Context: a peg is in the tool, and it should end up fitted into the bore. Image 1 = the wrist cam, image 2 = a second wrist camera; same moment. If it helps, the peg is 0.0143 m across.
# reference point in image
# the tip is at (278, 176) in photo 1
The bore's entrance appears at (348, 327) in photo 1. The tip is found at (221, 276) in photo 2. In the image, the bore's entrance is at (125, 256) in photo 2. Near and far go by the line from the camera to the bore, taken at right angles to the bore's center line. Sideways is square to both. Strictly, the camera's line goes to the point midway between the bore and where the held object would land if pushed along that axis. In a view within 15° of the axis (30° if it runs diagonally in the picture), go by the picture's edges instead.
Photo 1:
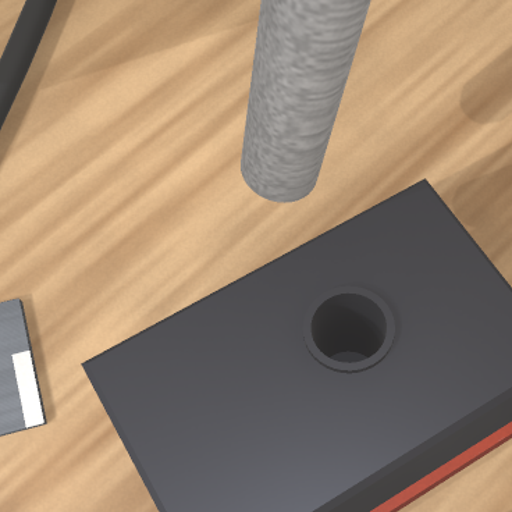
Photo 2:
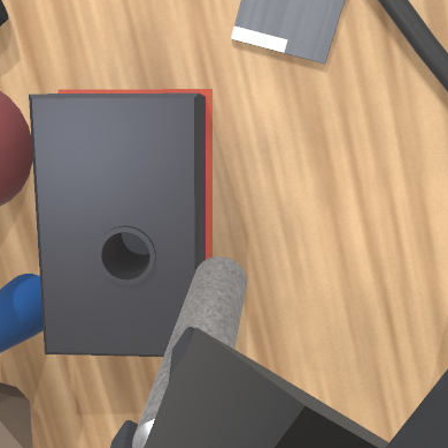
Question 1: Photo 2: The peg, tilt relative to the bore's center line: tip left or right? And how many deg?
1 degree right
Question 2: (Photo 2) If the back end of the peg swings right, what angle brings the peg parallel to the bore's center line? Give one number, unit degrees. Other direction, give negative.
+1
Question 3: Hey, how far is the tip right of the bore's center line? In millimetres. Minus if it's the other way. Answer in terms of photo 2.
+27.4
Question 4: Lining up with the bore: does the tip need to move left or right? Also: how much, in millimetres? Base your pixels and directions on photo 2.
27.4 mm left
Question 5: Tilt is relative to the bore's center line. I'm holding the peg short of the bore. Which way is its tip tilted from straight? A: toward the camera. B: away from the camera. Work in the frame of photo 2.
A
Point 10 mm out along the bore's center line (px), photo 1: (349, 304)
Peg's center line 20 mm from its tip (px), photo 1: (294, 99)
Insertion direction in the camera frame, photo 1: [0.00, 0.34, 0.94]
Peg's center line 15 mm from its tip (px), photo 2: (213, 305)
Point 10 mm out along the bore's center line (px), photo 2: (118, 265)
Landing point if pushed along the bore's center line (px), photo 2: (222, 265)
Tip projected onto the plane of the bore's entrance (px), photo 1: (283, 212)
